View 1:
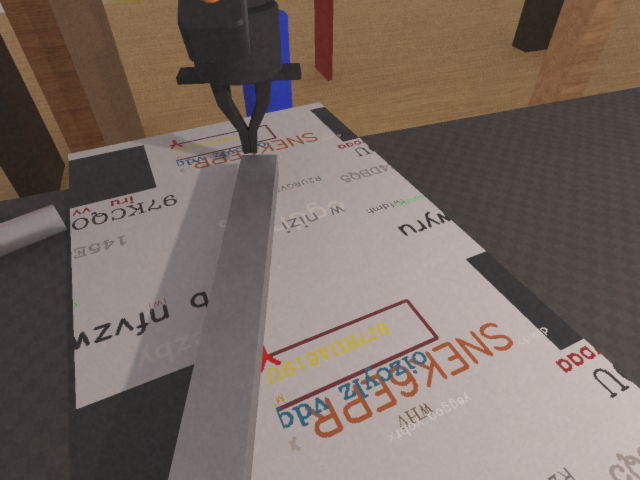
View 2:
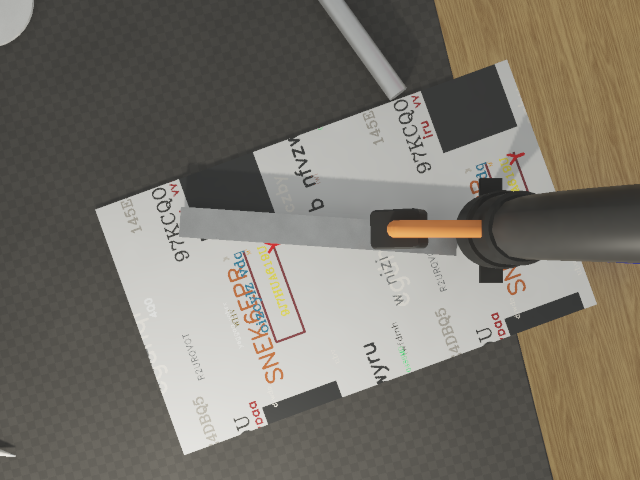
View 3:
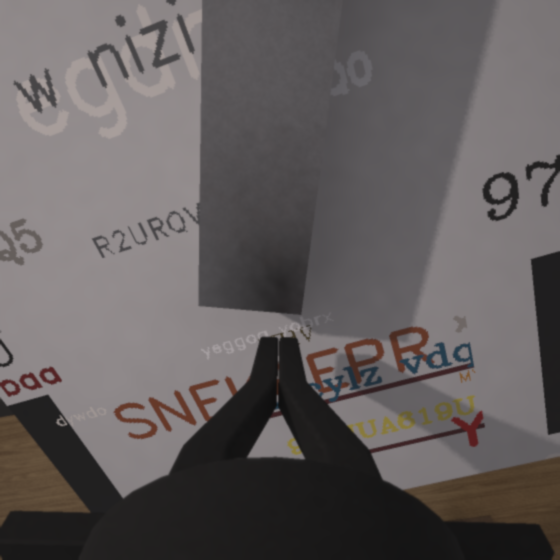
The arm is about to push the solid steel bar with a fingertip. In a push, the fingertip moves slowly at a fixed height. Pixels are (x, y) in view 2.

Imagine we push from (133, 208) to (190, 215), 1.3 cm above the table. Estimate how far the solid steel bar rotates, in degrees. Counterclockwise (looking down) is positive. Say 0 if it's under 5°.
0
